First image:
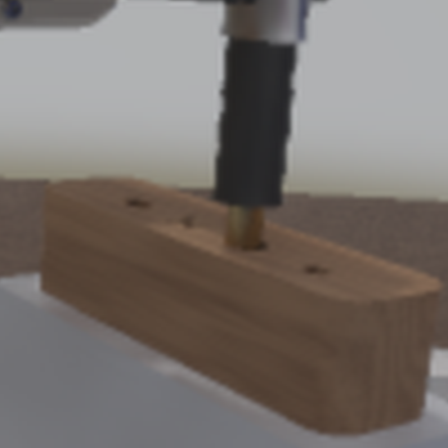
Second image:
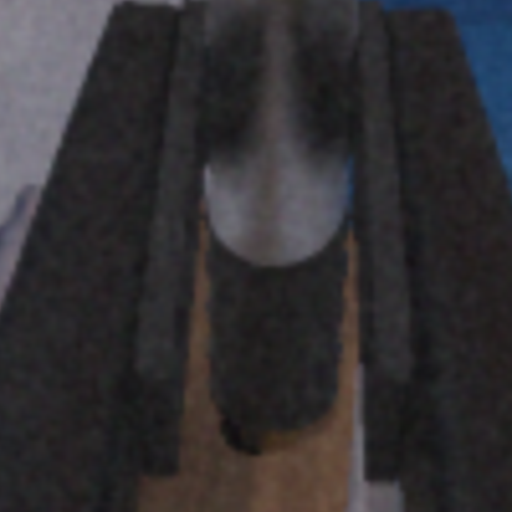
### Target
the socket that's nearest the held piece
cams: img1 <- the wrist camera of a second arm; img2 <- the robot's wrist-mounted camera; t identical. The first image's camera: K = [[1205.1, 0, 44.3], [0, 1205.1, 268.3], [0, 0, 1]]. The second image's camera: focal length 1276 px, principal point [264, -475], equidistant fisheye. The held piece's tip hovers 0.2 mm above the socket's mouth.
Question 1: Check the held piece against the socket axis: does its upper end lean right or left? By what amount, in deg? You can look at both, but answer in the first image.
0 deg
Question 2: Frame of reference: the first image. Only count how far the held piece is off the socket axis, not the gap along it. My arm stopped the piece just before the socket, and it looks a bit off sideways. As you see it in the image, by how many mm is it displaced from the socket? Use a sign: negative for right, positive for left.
+1.1 mm
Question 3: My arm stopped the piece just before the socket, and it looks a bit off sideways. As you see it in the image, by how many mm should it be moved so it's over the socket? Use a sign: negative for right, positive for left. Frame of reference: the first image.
-1.1 mm
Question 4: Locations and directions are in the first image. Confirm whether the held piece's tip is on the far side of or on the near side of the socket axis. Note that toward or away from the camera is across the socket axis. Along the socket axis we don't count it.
Near side
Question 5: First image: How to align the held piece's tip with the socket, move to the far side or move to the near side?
Far side
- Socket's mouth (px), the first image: [249, 244]
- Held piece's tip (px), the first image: [242, 245]
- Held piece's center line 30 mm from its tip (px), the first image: [261, 55]
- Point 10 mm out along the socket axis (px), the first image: [255, 183]
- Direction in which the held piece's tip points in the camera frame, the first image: [-0.05, 0.96, 0.28]
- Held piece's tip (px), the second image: [272, 428]
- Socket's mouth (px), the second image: [253, 429]
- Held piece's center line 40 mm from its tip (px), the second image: [280, 120]
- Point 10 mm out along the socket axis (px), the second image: [254, 367]
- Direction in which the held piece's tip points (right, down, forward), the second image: [-0.01, 0.97, 0.26]
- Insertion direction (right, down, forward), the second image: [-0.01, 0.97, 0.26]
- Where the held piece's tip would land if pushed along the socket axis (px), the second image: [272, 429]
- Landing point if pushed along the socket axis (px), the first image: [242, 246]
